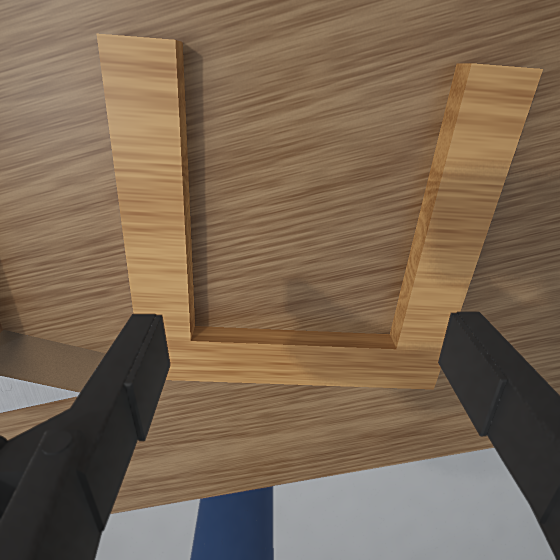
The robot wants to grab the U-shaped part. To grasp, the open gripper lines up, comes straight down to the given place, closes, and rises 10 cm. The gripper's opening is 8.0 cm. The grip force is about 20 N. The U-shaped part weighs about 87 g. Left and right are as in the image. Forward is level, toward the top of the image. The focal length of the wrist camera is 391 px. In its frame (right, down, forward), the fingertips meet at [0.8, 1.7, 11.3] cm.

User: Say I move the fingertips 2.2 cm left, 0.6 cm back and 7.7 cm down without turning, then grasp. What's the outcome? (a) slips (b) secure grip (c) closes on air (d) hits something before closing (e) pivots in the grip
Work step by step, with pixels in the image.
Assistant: Open fingertips: [159, 249] and [330, 248]
Their height above the table: 0.4 cm
Way in: a finger hits the U-shaped part at [154, 275].
Answer: d

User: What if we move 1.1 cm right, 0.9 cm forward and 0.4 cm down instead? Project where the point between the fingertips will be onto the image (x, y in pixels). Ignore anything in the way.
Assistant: [344, 306]
